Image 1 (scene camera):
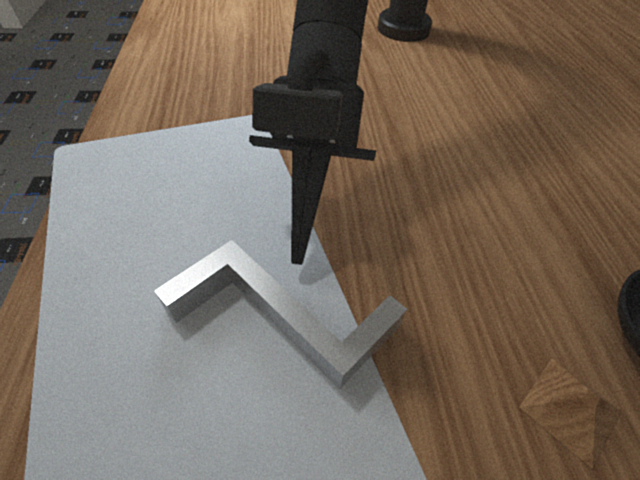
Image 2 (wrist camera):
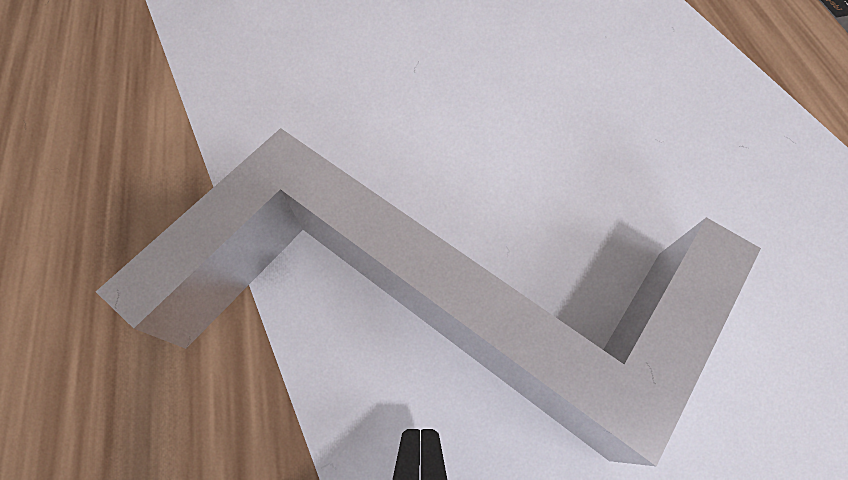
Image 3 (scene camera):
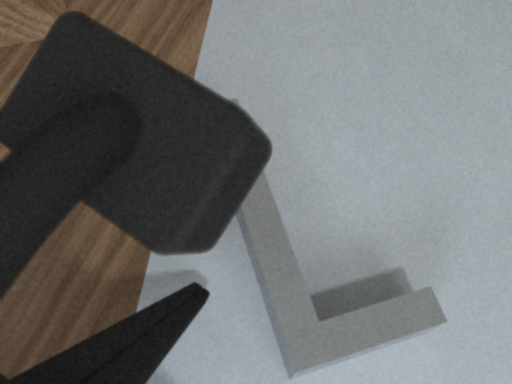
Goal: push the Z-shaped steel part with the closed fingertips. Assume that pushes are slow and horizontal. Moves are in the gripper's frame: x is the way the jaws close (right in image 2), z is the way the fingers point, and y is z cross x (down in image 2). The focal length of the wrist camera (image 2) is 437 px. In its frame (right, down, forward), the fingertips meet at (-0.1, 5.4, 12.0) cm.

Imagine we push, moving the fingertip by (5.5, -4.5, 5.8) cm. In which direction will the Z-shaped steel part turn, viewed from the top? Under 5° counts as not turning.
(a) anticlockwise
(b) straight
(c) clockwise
a

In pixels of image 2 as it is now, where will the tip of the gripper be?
(582, 204)
